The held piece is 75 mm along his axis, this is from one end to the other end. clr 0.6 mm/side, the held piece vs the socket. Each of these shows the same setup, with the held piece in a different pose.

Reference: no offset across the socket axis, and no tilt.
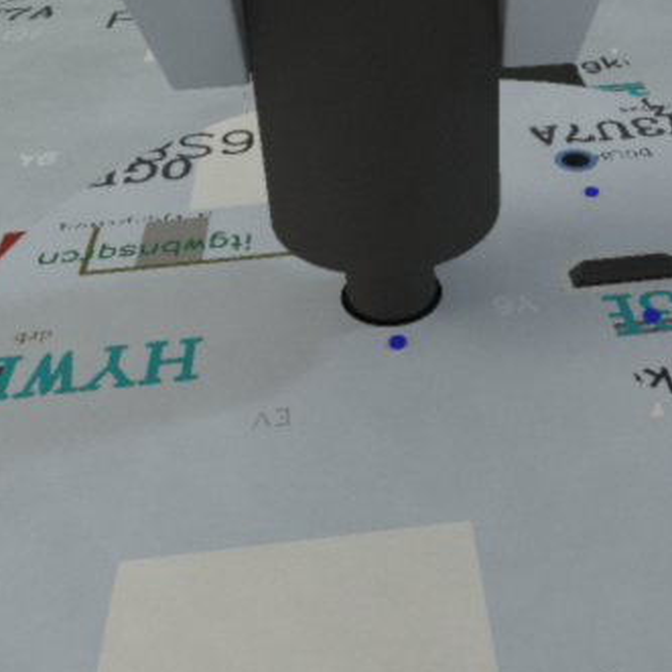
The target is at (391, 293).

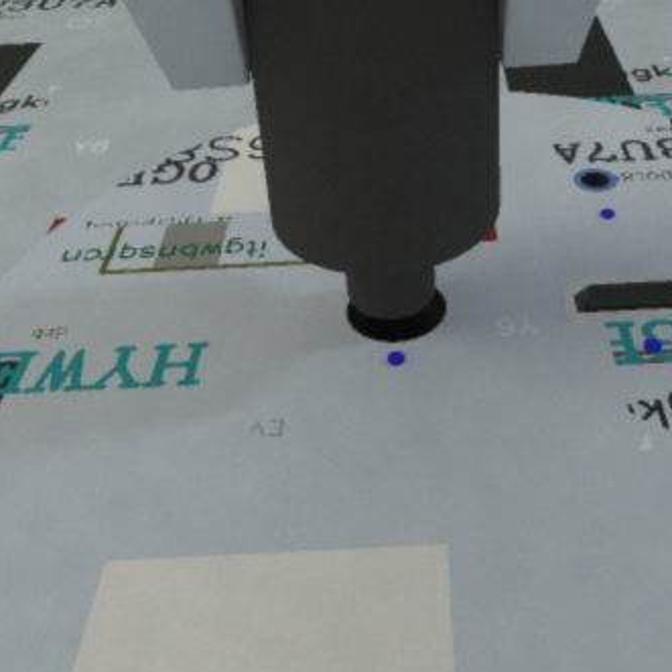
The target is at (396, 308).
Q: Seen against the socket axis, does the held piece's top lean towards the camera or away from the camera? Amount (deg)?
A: 0 deg
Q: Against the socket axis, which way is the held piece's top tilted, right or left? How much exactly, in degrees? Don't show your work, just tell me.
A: 0 deg

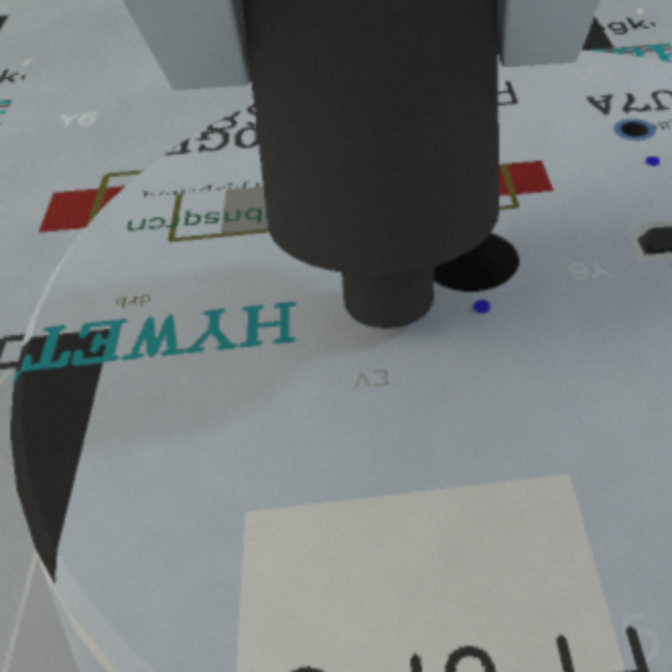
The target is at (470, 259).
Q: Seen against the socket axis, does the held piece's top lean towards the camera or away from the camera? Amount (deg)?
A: Away, 7 deg

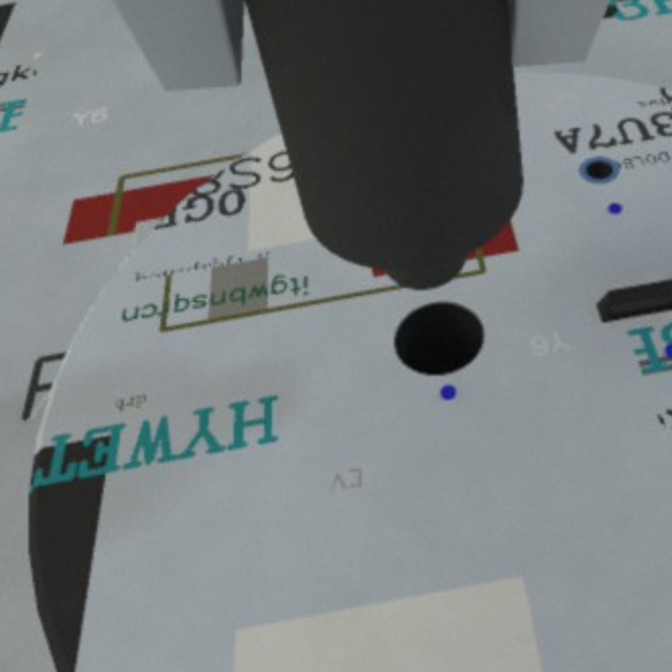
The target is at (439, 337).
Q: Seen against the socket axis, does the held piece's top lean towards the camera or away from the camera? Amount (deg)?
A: 0 deg
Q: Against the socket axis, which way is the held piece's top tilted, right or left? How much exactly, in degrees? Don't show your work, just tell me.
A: 0 deg

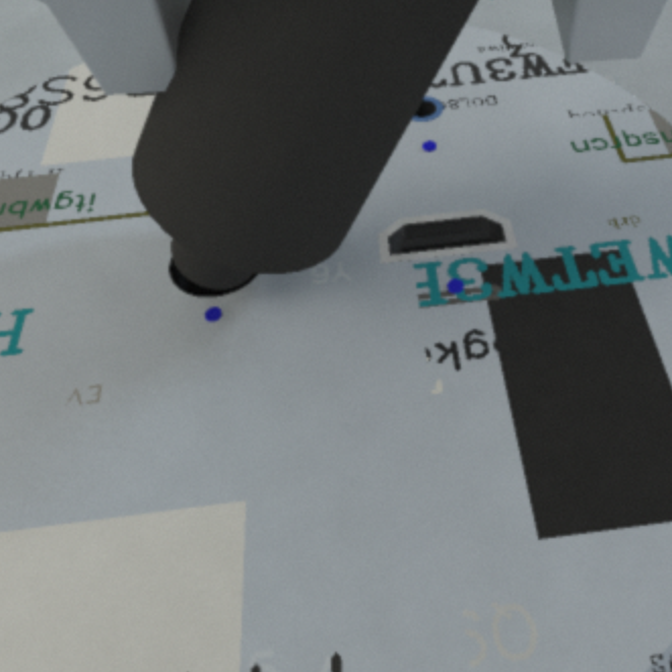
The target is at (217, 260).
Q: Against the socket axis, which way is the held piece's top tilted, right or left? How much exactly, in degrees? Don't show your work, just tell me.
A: Right, 26 deg

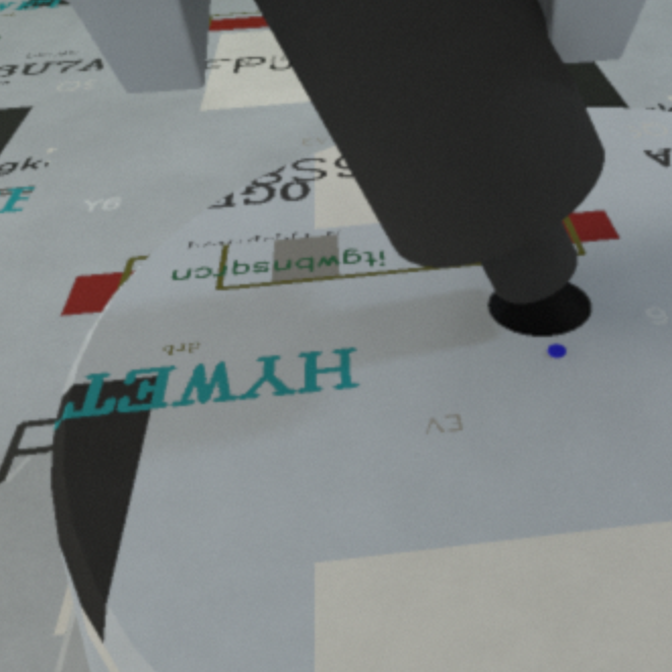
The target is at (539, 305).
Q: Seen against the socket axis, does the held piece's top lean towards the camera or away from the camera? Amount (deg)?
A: Towards, 4 deg
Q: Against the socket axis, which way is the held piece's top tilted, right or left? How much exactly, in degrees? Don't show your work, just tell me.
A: Left, 22 deg

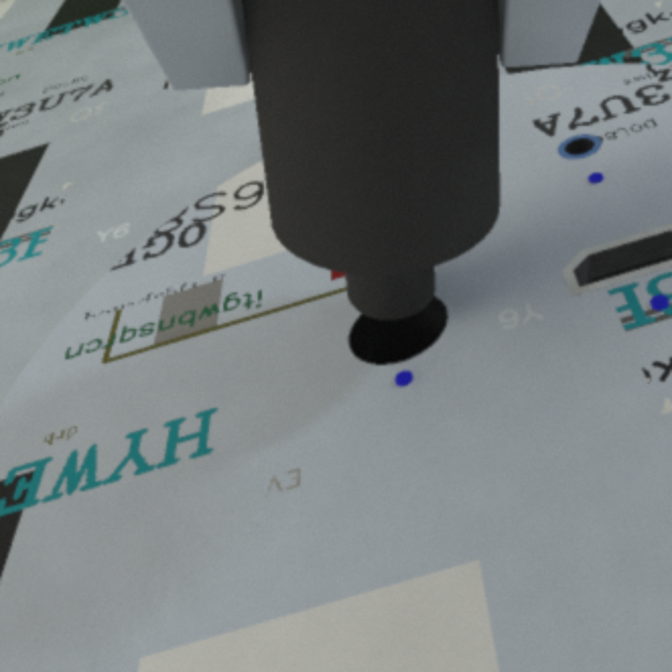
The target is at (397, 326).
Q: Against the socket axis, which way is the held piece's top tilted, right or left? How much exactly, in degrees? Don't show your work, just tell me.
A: Right, 13 deg

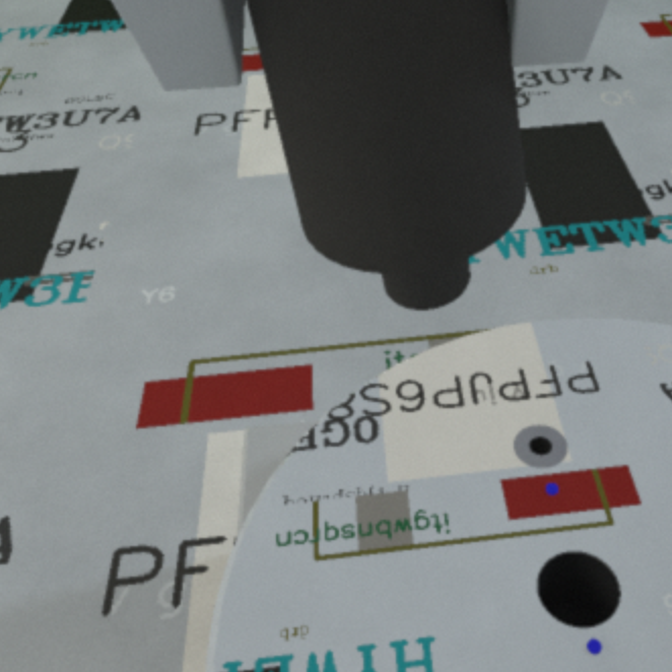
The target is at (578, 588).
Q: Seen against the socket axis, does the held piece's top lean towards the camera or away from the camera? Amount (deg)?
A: Towards, 1 deg
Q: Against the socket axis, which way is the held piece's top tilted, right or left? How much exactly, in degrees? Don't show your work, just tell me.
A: Left, 6 deg
